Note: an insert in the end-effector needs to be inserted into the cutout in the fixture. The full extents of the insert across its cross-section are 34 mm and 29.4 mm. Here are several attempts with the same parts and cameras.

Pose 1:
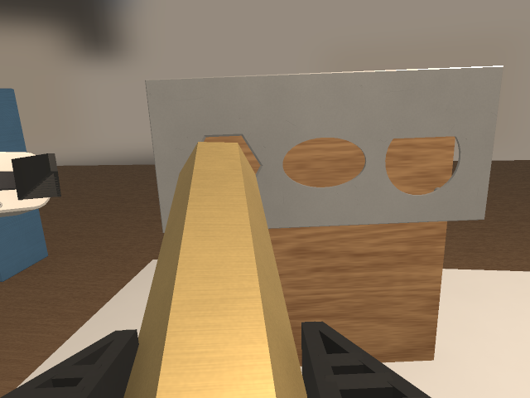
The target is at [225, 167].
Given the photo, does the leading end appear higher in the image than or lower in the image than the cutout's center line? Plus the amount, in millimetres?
0 mm
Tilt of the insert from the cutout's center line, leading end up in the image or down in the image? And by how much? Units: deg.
Up, 12°
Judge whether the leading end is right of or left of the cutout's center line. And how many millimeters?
Left, 2 mm
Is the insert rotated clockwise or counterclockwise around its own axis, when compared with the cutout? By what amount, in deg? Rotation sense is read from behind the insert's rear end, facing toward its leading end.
Clockwise, 5°
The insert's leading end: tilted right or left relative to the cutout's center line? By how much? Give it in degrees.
Left, 5°
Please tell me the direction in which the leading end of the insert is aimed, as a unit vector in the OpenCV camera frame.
[-0.11, -0.44, 0.89]

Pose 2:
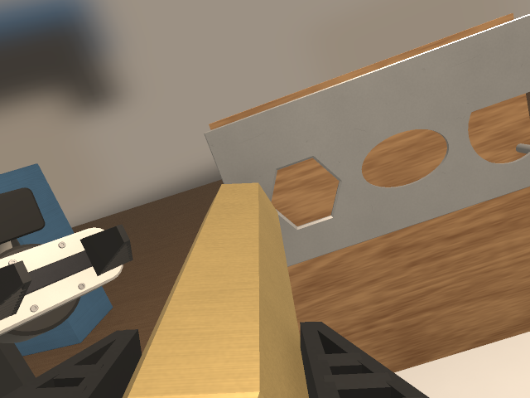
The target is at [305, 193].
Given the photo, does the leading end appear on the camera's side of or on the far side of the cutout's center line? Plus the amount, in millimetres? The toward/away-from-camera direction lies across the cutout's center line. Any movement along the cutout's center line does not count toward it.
Far side, 5 mm
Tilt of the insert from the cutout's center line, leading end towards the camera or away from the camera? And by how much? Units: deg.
0°
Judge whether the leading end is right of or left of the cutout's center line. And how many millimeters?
Left, 31 mm
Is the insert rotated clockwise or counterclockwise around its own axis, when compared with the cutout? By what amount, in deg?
Clockwise, 17°
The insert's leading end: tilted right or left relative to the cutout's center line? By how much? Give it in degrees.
0°
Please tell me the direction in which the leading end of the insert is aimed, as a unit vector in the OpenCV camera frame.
[-0.02, -0.26, 0.97]
